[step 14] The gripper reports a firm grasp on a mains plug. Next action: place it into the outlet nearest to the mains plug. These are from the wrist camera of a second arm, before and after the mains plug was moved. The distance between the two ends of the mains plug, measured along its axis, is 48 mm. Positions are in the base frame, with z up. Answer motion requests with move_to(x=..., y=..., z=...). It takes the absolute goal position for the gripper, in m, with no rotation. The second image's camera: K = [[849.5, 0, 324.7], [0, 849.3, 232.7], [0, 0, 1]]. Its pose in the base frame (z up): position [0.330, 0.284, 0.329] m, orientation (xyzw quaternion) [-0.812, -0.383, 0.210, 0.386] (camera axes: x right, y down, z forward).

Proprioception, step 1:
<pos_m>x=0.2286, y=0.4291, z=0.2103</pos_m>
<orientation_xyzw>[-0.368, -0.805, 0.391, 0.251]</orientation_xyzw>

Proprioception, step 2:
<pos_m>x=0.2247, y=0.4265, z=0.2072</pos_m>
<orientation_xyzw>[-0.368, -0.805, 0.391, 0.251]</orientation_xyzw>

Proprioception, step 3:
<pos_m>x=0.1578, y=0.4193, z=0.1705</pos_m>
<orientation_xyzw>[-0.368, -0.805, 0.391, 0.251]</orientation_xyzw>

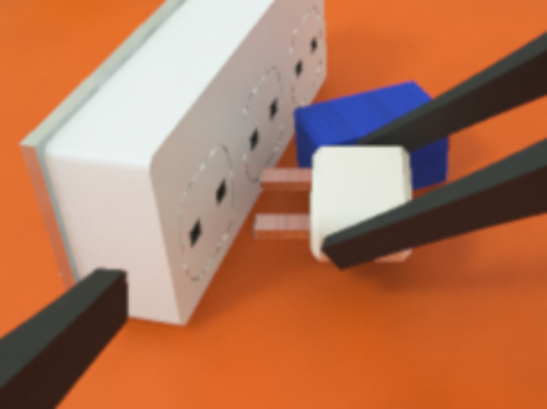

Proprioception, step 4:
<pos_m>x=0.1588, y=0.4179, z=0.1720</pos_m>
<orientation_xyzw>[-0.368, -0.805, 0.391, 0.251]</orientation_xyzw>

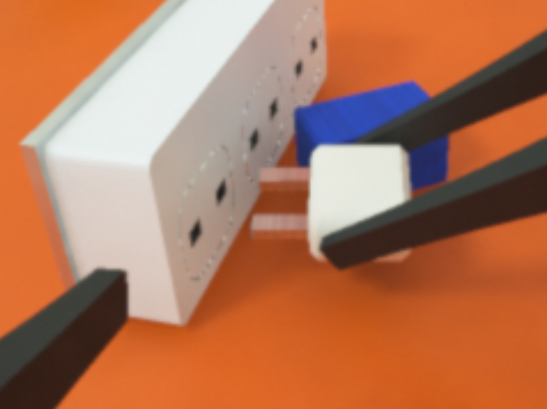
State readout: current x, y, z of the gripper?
x=0.1588, y=0.4179, z=0.1720
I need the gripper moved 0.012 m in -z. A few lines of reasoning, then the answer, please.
Now at x=0.1588, y=0.4179, z=0.1720
Move by x=0.0000, y=0.0000, z=-0.0120
x: 0.1588 + 0.0000 = 0.1588
y: 0.4179 + 0.0000 = 0.4179
z: 0.1720 - 0.0120 = 0.1600
So: move_to(x=0.1588, y=0.4179, z=0.1600)
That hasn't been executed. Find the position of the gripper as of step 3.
x=0.1578, y=0.4193, z=0.1705
